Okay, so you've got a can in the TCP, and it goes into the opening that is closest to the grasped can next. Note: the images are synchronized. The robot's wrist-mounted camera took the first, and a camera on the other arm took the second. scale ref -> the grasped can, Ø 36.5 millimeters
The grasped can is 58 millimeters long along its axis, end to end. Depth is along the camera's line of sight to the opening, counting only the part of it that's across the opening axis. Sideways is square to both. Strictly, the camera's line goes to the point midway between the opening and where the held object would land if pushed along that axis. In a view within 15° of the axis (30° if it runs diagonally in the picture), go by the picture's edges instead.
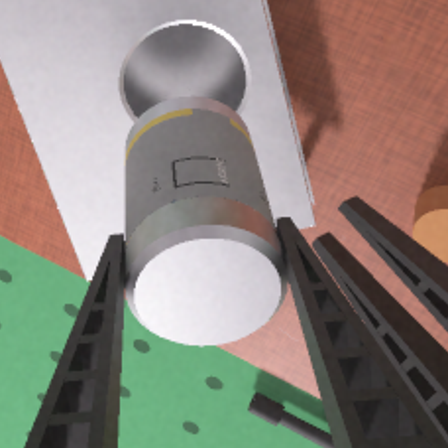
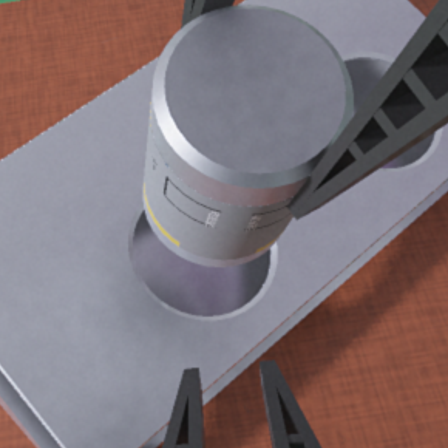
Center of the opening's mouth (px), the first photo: (184, 84)
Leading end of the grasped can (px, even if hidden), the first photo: (187, 147)
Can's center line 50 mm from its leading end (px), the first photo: (204, 269)
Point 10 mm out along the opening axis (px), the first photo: (186, 95)
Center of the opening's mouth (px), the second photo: (203, 246)
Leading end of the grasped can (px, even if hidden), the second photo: (216, 197)
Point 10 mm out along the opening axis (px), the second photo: (211, 234)
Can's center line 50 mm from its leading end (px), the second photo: (248, 108)
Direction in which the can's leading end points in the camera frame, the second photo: [-0.04, 0.30, 0.95]
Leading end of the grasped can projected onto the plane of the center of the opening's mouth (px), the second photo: (187, 249)
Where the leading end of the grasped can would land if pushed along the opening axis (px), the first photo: (182, 98)
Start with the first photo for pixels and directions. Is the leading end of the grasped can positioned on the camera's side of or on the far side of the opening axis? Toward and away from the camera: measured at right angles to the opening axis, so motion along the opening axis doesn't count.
Far side
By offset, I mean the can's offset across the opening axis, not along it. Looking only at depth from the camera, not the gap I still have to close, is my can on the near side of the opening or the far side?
It's on the far side.
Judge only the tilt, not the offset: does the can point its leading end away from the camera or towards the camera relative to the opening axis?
Towards
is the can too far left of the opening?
yes
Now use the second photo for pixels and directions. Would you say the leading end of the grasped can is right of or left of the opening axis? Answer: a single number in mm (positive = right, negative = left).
-4
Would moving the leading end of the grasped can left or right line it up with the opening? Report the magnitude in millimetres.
Right, 4 mm
